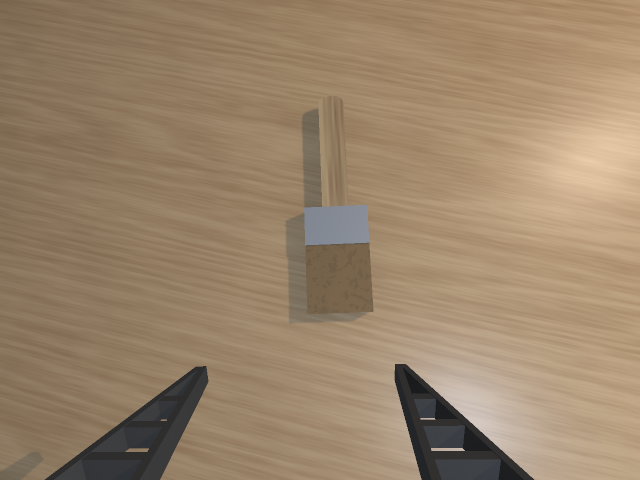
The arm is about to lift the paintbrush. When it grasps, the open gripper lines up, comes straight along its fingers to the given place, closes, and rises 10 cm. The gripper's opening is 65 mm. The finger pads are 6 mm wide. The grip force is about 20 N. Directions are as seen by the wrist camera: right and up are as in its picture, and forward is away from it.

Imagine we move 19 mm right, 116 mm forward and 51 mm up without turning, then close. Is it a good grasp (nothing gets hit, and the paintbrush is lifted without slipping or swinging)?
Yes
